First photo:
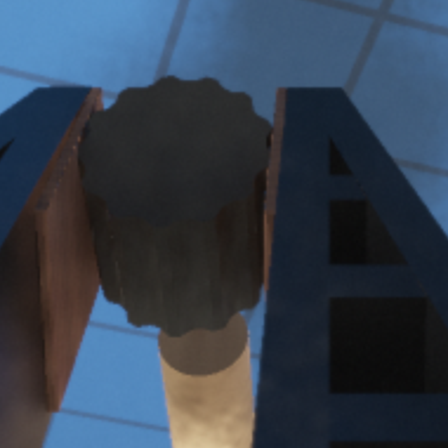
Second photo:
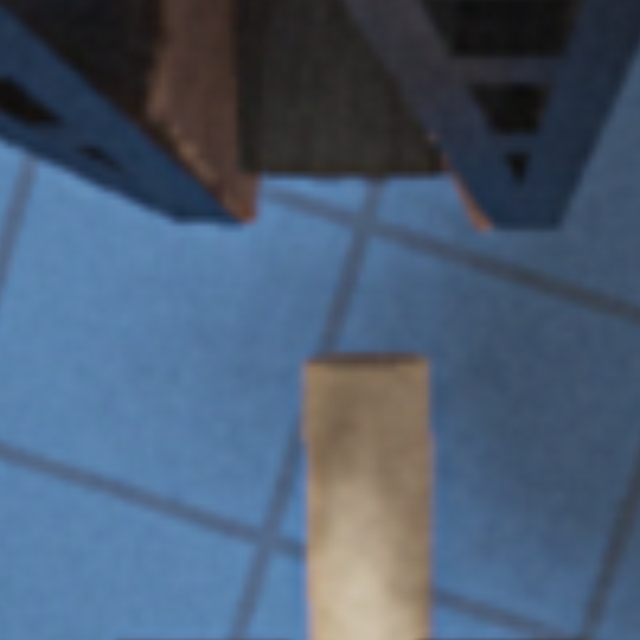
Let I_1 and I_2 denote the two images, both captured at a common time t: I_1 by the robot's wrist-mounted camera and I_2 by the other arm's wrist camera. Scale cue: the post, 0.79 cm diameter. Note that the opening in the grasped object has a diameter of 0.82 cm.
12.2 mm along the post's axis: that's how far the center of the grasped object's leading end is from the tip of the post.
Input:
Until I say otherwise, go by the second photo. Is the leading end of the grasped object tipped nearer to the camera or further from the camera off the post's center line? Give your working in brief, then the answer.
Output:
If it were straight, the grasped object would be seen about 87° from end-on
It's seen about 84° from end-on
Its tail end leans 87 - 84 = 3° nearer to the camera, so its leading end points further from the camera
Answer: further
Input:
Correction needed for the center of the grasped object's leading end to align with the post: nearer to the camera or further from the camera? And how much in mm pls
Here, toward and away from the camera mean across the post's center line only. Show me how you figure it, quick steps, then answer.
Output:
The second photo: leading end at (355, 168), post at (367, 359)
The first photo: leading end at (188, 257), post at (203, 336)
Let g be the gap along the axis, d the offset away from the second photo's camera, and s the offset to the right in the second photo
s ≈ -0.5 mm
In the second photo it looks 12.0 mm out along the axis: 0.99 g + 0.13 d = 12.0
In the first photo it looks 6.2 mm out along the axis: 0.59 g + 0.81 d + 0.04 s = 6.2
Solving: g = 12.3 mm, d = -1.3 mm
Answer: 1.3 mm further
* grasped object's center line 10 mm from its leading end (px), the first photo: (179, 178)
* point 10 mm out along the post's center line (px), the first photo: (195, 262)
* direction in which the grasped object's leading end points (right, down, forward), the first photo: [-0.01, 0.77, 0.64]
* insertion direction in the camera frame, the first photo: [0.00, 0.80, 0.60]
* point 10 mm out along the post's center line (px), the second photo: (364, 203)
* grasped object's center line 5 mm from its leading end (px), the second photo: (353, 88)
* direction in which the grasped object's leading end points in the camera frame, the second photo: [-0.01, 0.98, 0.18]
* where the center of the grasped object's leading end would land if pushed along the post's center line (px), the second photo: (358, 362)
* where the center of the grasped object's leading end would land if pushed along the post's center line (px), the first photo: (198, 348)
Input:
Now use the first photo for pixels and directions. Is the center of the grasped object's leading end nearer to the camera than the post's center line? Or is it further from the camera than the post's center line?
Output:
nearer
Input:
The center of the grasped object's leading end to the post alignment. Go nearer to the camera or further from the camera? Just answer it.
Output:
further
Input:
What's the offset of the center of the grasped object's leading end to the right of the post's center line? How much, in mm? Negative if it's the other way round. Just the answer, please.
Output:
-0.5
